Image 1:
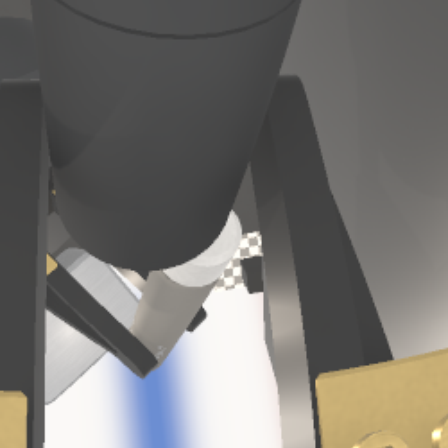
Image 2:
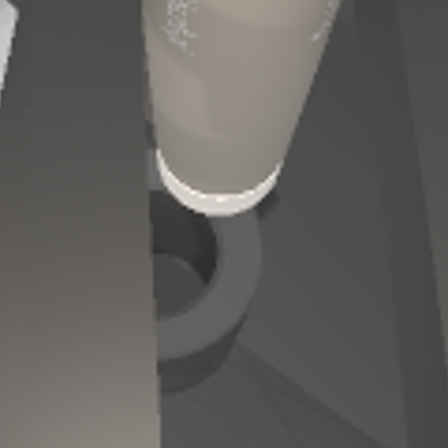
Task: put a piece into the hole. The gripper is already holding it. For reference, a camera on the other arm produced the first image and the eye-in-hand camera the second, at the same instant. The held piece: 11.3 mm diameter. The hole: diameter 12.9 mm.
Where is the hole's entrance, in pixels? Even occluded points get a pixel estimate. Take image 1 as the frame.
(144, 191)

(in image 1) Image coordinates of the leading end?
(205, 227)

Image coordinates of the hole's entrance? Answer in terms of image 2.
(152, 250)

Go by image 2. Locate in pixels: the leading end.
(219, 157)

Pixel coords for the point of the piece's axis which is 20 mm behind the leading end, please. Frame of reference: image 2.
(226, 104)

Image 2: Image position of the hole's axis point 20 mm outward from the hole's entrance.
(148, 207)

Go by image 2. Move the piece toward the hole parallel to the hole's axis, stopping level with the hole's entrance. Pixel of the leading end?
(215, 183)

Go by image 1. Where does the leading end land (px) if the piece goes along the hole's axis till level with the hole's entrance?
(216, 191)

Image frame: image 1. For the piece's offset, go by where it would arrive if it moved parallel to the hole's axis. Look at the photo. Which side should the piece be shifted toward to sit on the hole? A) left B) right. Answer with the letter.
A

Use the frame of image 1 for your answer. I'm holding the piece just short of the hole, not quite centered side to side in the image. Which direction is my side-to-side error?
Rightward.

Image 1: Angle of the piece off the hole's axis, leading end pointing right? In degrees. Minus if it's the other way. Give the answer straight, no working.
2.9

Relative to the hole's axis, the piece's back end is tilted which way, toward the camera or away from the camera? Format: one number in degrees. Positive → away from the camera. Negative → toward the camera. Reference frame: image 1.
0.9

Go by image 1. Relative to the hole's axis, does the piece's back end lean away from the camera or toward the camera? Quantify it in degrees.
0.9° away

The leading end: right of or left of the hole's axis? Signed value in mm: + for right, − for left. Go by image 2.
6
